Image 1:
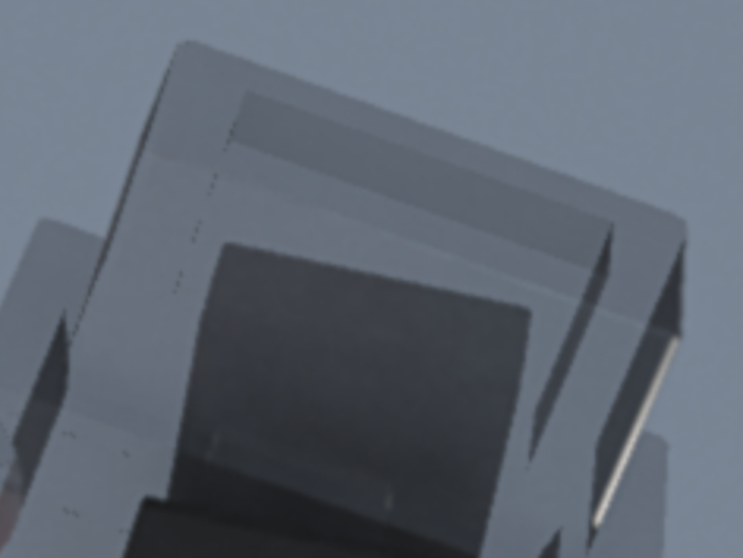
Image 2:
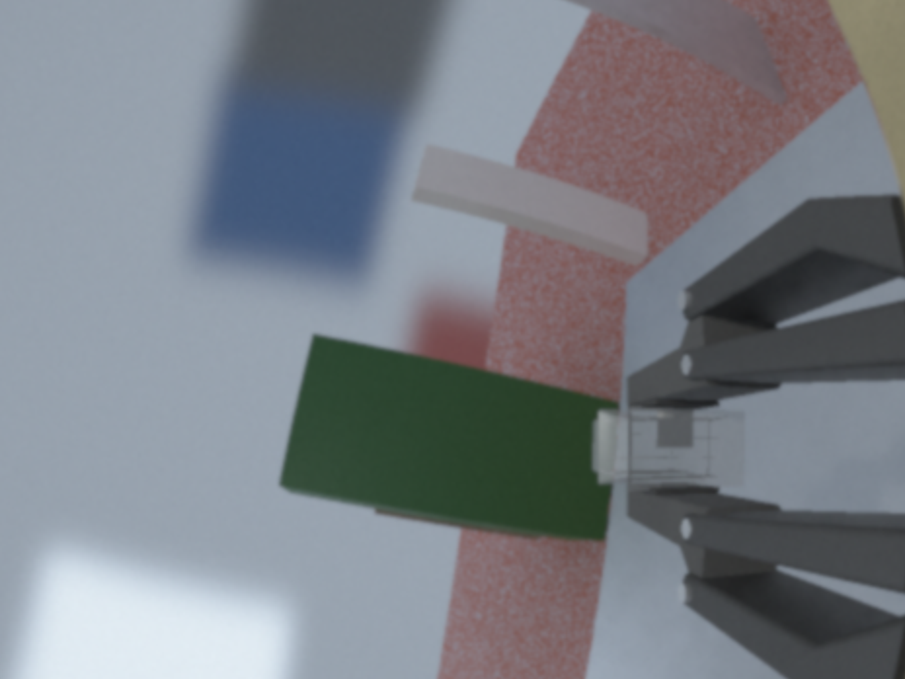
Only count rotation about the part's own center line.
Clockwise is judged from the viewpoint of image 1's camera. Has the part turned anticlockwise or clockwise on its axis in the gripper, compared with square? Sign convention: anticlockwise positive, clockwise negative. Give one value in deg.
-0.1
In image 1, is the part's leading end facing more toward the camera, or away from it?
toward
